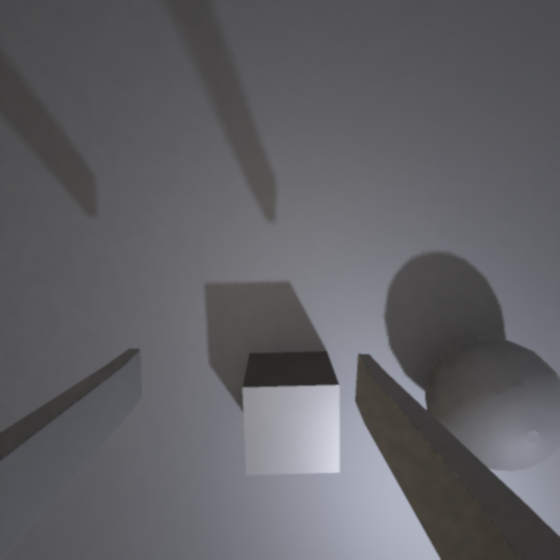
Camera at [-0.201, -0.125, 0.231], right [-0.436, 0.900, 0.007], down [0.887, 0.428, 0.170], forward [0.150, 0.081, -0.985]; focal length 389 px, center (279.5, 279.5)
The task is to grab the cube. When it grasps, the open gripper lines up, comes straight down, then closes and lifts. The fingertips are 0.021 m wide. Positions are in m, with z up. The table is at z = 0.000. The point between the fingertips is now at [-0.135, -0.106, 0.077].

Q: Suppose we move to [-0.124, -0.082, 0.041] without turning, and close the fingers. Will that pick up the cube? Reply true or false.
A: true
